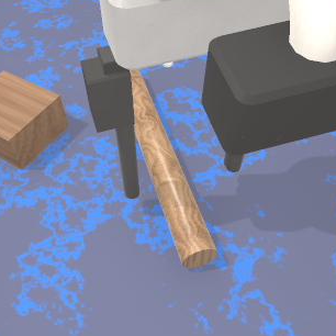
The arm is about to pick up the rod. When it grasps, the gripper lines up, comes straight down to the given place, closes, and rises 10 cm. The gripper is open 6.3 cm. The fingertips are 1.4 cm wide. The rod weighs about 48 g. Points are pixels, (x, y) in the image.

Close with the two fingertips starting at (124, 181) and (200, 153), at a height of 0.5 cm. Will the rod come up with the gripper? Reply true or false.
true
